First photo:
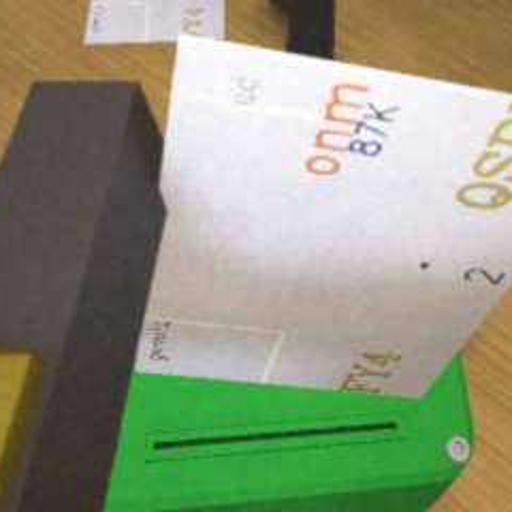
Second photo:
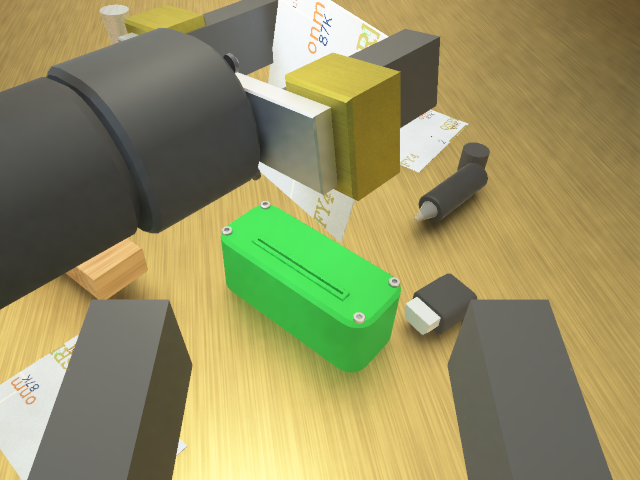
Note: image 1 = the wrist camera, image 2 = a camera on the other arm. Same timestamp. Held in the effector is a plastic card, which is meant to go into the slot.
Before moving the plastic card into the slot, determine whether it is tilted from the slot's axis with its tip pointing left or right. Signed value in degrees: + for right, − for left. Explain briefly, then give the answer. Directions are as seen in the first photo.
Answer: Tip at [283, 383]
50 mm back along its center line: [347, 245]
If it were straight, that would be at [297, 262]
The difference has a component of 49.3 px right
At about 7.08 px/mm, that's 49.3 / 7.08 = 7.0 mm
Its rear end leans asin(7.0 / 50) = 8° that way, so its tip points left
=> -8
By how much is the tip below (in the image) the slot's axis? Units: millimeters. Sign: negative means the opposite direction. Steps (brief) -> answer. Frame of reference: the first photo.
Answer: Tip at [283, 383], slot at [278, 434]
Gap along the axis ≈ 38.8 mm
Pushed straight in, it lands at [276, 441]
Its miss has a component of 6.2 px down in the image
Scale that way ≈ 5.06 px/mm
Offset = 6.2 / 5.06 = 1.2 mm
=> 1.2
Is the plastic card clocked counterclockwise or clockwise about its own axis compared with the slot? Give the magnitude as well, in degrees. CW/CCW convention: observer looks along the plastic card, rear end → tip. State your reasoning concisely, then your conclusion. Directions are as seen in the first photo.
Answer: Across its tip, its midline runs from [143, 369] to [413, 395]
Matched to the slot, that would run from [140, 386] to [412, 380]
So it's rolled about 6° clockwise
=> 6° clockwise
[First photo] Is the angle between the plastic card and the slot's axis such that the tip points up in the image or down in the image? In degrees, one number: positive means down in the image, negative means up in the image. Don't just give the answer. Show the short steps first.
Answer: Tip at [283, 383]
50 mm back along its center line: [347, 245]
If it were straight, that would be at [297, 262]
The difference has a component of 21.2 px up in the image
At about 6.76 px/mm, that's 21.2 / 6.76 = 3.1 mm
Its rear end leans asin(3.1 / 50) = 4° that way, so its tip points down in the image
=> 4
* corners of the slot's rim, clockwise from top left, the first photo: [159, 441], [391, 422], [392, 428], [158, 448]
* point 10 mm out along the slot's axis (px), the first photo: [280, 421]
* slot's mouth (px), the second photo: [298, 264]
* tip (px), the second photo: [297, 203]
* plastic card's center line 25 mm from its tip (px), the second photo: [307, 158]
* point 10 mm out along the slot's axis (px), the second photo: [298, 250]
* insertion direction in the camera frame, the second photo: [-0.04, 0.72, 0.69]
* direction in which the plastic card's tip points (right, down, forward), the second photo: [-0.19, 0.67, 0.72]
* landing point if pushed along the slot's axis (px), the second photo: [296, 265]
